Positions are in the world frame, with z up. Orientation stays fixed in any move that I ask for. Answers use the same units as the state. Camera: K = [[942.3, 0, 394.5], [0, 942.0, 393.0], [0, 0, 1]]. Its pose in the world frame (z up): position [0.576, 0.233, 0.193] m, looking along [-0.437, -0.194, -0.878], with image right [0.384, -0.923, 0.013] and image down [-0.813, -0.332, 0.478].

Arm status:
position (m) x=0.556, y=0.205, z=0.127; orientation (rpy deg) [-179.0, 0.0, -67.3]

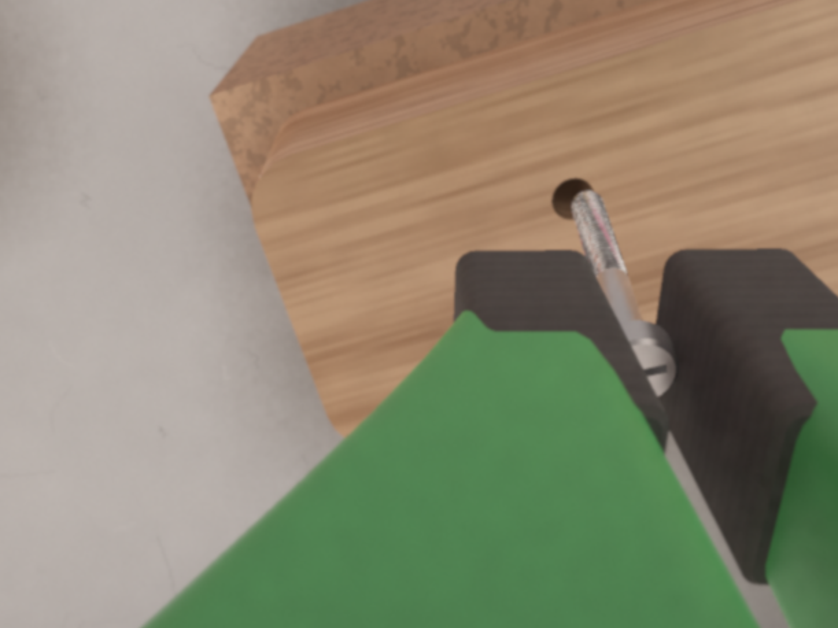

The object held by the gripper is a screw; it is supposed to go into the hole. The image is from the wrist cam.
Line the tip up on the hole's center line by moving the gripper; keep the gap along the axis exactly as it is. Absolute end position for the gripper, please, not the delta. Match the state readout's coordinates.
x=0.555, y=0.206, z=0.127
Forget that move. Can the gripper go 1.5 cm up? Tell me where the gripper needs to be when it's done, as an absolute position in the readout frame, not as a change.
x=0.556, y=0.205, z=0.142
